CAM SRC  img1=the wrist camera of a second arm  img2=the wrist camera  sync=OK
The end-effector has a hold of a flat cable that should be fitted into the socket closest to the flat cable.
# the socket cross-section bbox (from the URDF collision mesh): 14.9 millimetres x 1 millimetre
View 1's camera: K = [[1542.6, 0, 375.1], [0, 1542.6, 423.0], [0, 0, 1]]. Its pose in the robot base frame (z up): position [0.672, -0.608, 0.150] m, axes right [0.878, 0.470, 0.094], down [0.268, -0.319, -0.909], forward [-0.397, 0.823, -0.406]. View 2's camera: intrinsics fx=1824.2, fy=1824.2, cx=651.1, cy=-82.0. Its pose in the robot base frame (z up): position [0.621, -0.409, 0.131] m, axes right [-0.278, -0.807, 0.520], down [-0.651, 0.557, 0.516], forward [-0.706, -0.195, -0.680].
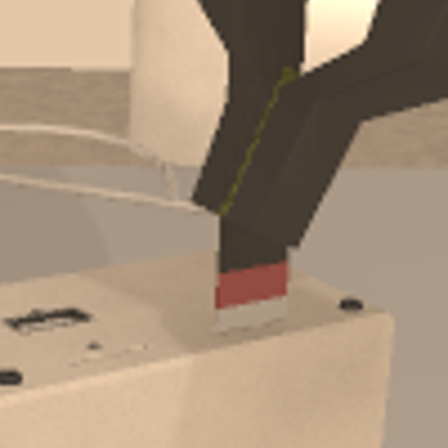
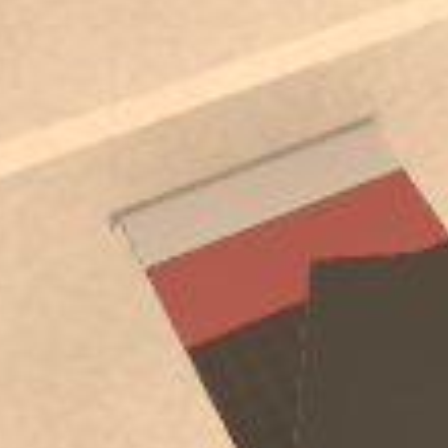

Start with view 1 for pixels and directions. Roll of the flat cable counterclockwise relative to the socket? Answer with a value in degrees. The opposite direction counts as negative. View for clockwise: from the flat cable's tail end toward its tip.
0
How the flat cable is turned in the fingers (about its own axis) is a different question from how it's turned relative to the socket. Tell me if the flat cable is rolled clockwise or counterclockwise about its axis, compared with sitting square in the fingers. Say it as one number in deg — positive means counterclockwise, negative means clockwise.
0
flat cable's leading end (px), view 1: [250, 325]
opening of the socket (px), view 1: [249, 325]
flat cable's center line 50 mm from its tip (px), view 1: [269, 16]
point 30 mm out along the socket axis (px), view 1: [261, 147]
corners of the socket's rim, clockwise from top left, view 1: [211, 332], [283, 317], [287, 319], [215, 334]
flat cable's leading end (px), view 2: [250, 173]
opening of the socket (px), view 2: [249, 172]
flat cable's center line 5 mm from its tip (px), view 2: [285, 231]
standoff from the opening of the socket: 0.2 mm
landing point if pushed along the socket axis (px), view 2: [249, 171]
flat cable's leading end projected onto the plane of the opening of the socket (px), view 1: [250, 325]
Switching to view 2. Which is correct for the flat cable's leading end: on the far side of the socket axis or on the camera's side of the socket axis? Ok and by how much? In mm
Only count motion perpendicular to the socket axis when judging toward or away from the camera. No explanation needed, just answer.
camera's side, 0.1 mm
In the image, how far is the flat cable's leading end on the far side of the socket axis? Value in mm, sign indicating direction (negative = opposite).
-0.1
